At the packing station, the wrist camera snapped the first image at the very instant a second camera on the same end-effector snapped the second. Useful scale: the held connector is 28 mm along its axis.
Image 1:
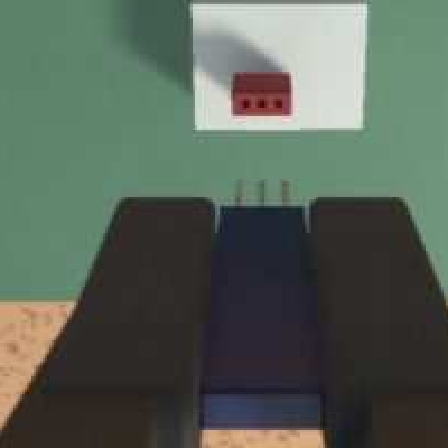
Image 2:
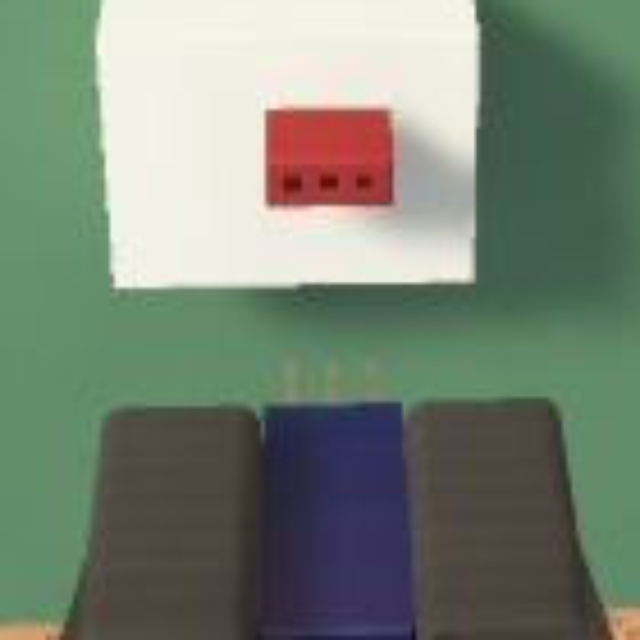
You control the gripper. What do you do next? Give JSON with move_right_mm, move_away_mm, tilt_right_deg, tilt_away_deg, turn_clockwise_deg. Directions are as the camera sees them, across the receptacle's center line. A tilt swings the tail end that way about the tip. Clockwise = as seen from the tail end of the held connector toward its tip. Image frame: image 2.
{"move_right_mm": -0.1, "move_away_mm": -0.1, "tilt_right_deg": 0, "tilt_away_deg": 0, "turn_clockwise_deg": 0}
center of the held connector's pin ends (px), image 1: (262, 184)
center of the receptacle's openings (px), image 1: (261, 104)
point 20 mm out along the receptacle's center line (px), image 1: (262, 175)
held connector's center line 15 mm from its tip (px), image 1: (262, 278)
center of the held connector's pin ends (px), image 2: (331, 363)
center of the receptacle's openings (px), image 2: (329, 184)
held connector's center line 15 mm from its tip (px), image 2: (334, 509)
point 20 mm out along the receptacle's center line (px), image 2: (330, 342)
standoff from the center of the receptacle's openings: 22 mm
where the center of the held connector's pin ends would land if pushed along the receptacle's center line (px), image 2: (330, 185)
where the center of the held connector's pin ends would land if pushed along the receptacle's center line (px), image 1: (261, 103)
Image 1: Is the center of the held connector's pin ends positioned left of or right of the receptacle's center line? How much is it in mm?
0 mm
